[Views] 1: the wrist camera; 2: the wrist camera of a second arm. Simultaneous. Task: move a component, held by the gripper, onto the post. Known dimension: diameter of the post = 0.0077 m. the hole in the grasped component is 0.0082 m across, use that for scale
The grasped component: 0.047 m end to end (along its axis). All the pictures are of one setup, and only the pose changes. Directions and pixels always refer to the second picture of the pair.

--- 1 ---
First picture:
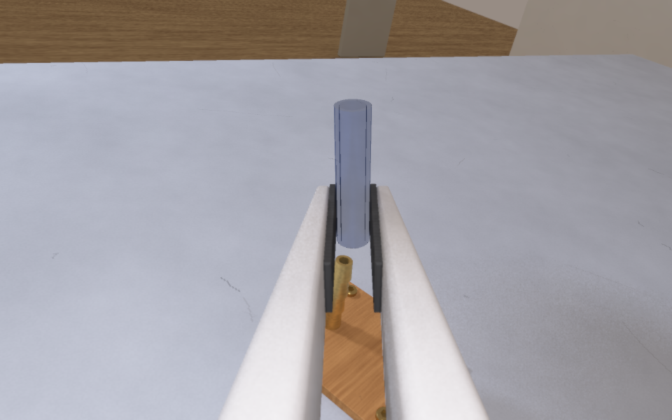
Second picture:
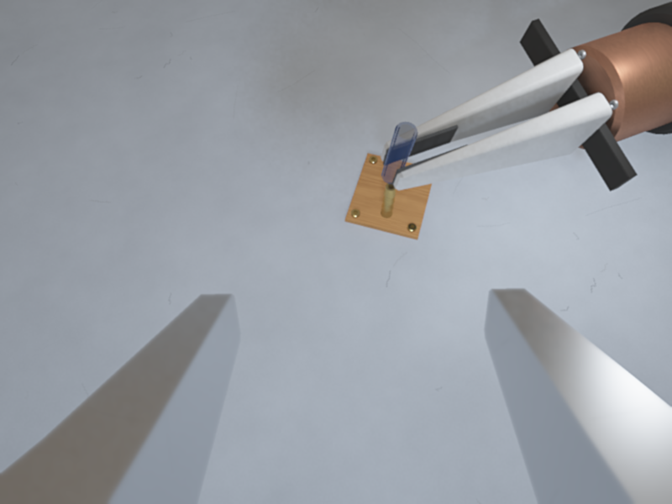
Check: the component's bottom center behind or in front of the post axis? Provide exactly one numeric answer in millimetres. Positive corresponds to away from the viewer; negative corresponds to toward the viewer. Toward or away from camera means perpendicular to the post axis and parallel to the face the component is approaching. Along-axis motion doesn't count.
1.0
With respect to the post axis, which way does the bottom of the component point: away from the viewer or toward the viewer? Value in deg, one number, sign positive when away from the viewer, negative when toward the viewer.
9
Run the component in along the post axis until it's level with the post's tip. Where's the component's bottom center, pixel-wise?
[389, 184]

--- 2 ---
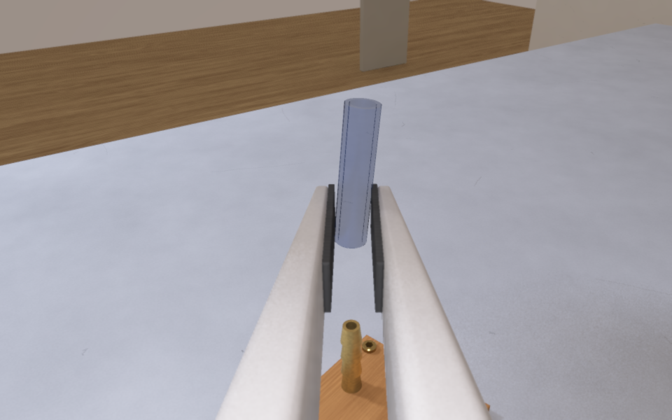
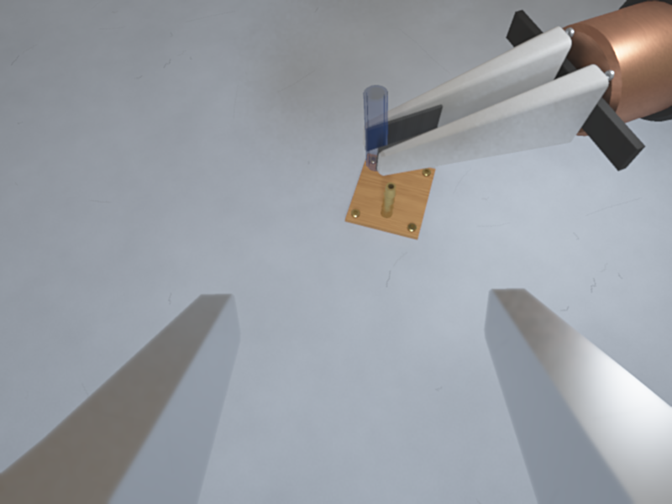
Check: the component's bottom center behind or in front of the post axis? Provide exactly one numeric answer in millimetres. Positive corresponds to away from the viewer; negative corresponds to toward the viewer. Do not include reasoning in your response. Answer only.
-6.2
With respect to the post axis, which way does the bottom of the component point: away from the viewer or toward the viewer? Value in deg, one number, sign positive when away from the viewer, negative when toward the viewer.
-3
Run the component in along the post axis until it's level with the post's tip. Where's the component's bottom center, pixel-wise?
[373, 193]

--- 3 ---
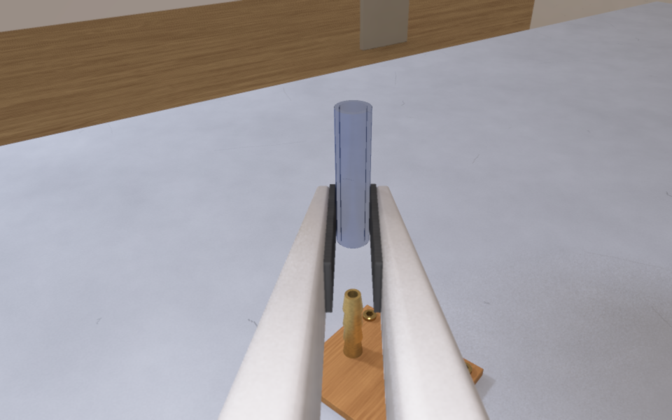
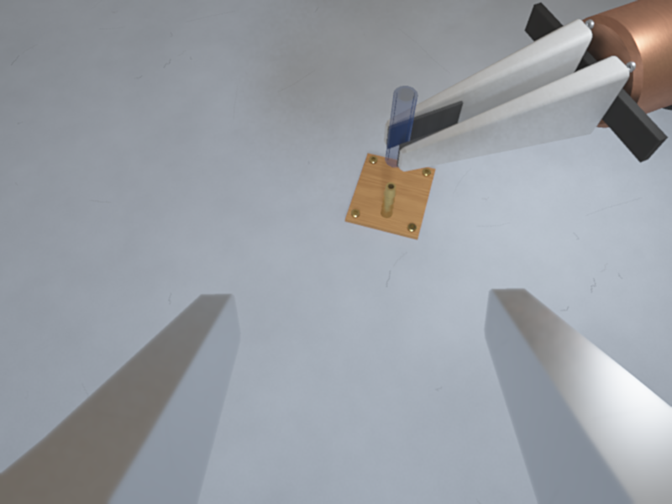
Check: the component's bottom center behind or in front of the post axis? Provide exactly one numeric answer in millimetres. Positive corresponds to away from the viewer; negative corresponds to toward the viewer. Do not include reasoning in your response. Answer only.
0.1
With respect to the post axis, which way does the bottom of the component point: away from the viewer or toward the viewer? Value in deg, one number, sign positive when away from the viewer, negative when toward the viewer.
0
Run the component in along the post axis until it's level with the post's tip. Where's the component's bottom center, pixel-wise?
[390, 186]

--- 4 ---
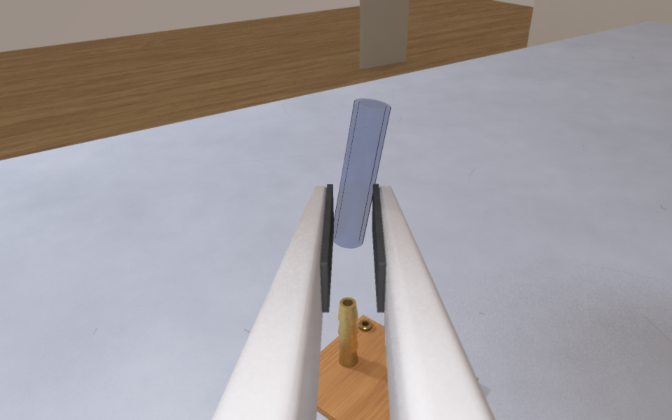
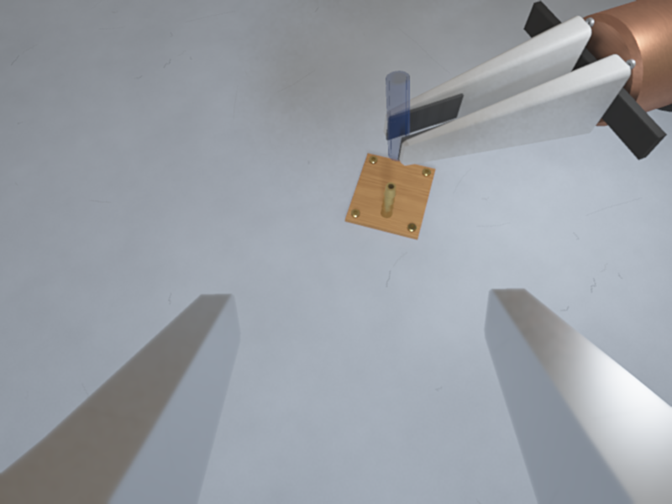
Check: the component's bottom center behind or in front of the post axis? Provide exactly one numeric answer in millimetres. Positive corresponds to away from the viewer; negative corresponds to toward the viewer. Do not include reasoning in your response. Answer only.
0.7
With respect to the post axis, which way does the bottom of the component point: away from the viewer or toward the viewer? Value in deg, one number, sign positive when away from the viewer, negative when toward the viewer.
-6
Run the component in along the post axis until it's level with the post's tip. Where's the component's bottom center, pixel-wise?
[393, 185]

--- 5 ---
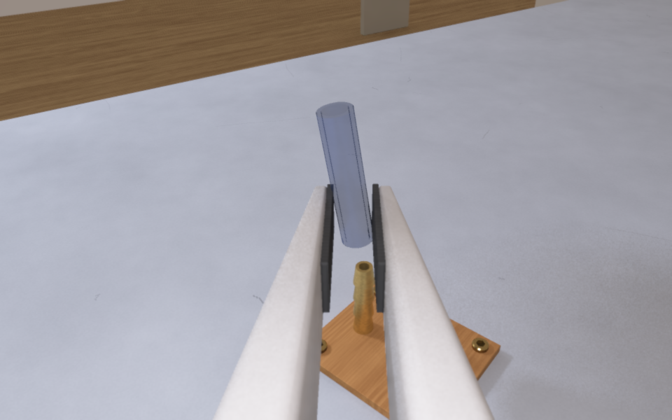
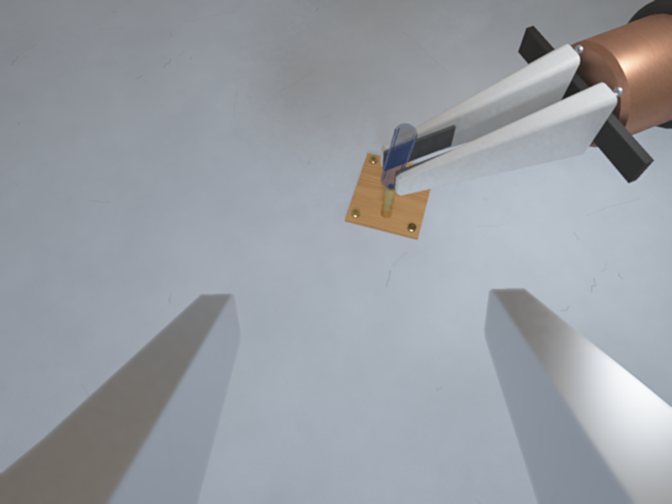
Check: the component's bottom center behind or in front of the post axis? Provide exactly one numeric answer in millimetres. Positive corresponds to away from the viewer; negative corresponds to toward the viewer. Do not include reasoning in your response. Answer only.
-3.2
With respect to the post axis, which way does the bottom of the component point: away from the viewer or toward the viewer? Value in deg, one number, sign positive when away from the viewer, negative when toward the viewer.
7
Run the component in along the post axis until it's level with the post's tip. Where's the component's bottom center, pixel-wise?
[388, 190]
